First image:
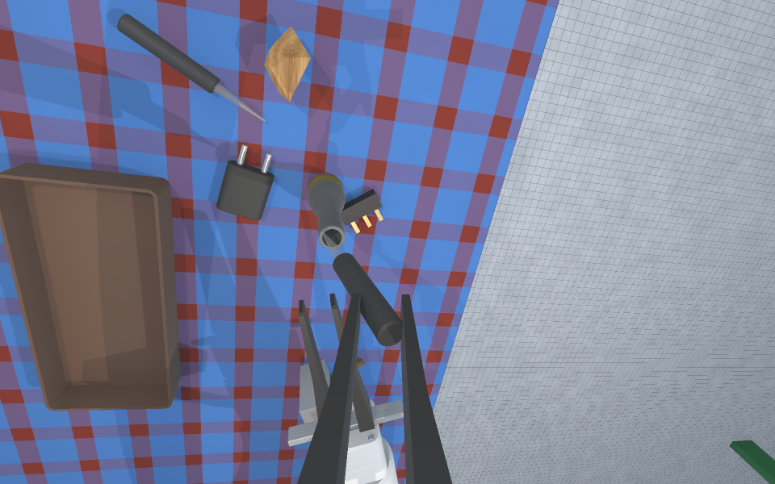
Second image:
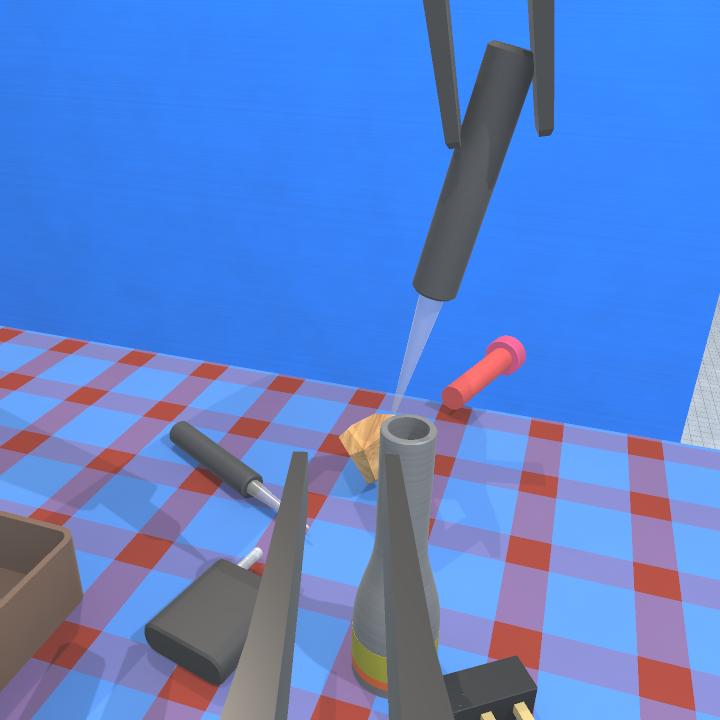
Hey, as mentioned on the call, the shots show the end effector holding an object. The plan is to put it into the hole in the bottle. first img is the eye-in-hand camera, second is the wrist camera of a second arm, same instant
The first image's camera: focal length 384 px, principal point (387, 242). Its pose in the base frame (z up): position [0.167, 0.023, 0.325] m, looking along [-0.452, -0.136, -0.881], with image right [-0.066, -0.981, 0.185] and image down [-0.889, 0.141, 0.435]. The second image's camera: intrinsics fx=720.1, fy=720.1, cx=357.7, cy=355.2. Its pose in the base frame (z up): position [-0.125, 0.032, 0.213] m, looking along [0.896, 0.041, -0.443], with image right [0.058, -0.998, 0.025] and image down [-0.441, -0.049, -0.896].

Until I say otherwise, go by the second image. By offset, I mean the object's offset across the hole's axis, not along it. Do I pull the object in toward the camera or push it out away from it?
Pull it in toward the camera, 4.9 mm.

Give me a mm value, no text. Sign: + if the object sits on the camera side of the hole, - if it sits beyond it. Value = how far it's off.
-4.9

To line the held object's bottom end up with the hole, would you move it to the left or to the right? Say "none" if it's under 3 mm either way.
Right

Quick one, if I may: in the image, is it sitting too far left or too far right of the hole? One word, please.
left

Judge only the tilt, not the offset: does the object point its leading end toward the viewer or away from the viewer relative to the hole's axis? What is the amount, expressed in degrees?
1° away

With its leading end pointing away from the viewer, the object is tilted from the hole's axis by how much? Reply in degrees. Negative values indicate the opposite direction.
1
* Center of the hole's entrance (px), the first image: (332, 238)
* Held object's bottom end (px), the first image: (323, 233)
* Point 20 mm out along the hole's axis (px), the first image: (333, 252)
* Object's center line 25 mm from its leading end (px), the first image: (335, 250)
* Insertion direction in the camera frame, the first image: [-0.18, -0.43, 0.88]
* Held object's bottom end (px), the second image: (393, 411)
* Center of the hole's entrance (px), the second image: (408, 428)
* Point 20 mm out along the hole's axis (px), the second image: (412, 368)
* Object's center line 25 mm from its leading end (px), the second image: (417, 340)
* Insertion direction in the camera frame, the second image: [-0.03, 0.90, 0.44]
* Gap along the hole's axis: 2.6 mm
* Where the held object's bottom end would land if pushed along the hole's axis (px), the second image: (393, 418)
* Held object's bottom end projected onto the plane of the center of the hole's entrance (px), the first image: (323, 232)
